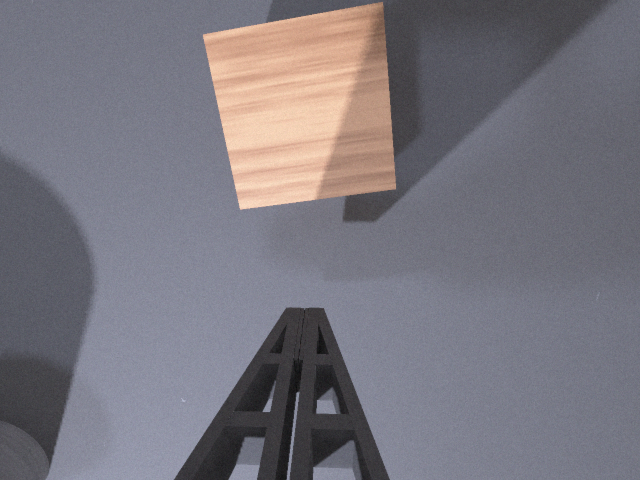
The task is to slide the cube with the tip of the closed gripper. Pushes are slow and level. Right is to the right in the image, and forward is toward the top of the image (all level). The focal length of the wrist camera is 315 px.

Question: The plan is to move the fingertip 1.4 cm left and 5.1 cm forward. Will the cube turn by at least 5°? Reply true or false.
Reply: true

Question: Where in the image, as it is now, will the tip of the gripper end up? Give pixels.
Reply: [256, 173]

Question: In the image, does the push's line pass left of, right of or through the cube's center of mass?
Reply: Left of it

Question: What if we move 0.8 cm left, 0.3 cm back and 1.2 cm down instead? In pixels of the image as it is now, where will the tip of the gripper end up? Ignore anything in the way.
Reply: [288, 313]

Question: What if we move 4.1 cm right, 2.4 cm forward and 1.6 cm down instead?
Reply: [420, 245]

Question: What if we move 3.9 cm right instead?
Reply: [421, 326]
